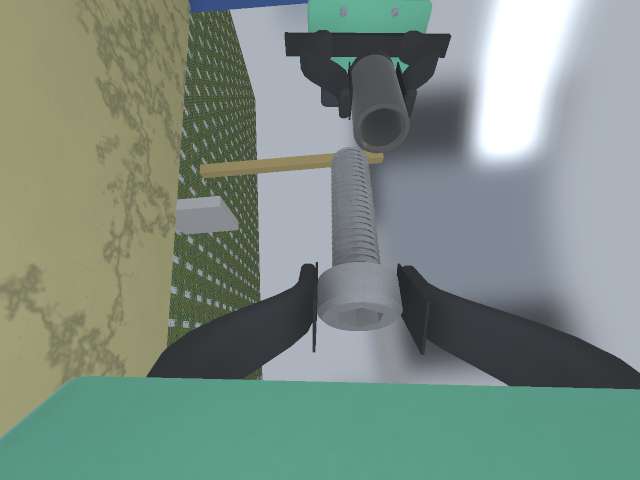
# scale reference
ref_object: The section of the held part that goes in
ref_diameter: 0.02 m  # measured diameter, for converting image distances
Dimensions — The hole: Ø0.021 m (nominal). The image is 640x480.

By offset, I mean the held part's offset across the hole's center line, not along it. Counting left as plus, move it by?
-18 mm

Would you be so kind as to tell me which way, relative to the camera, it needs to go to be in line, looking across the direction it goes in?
Toward the camera
